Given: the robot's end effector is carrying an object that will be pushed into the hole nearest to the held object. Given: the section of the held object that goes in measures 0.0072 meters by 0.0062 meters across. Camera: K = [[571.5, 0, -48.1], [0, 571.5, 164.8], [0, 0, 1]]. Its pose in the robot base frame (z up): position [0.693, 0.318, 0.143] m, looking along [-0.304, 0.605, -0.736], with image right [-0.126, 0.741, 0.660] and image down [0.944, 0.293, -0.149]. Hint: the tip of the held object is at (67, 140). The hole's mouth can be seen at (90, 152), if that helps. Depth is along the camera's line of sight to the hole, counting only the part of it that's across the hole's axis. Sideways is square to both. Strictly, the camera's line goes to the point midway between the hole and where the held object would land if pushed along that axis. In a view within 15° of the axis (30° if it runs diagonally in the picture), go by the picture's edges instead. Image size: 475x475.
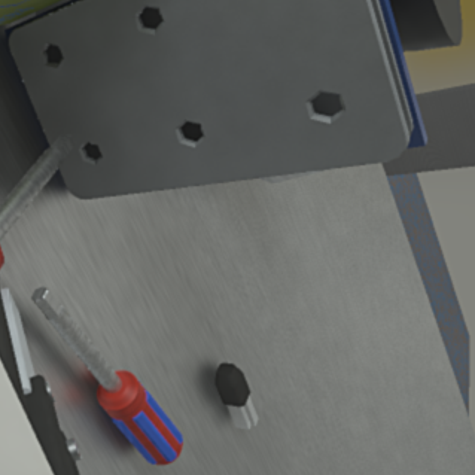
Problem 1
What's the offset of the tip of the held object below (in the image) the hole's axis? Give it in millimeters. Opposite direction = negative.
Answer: -8.7
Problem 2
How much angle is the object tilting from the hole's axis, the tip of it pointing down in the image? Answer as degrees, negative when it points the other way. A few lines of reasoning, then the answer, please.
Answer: Tip at (67, 140)
30 mm back along its center line: (26, 190)
If it were straight, that would be at (20, 176)
The difference has a component of 14.6 px down in the image
At about 3.1 px/mm, that's 14.6 / 3.1 = 4.7 mm
Its back end leans asin(4.7 / 30) = 9° that way, so its tip points up in the image
So: -9
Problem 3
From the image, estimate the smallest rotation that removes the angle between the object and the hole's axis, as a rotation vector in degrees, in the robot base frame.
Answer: [-1, -1, -10]
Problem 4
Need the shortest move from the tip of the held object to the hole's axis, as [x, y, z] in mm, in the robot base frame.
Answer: [6.3, 5.7, 2.3]
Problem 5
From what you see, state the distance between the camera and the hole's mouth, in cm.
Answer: 21.4 cm
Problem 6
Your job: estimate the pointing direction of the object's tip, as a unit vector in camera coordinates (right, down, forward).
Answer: [0.57, -0.58, 0.59]
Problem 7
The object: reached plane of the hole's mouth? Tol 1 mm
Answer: No
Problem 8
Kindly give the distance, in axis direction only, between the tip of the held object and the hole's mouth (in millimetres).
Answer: 6.9 mm
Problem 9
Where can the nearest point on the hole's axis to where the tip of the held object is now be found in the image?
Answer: (81, 160)
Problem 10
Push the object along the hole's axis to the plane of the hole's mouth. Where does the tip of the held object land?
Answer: (76, 133)
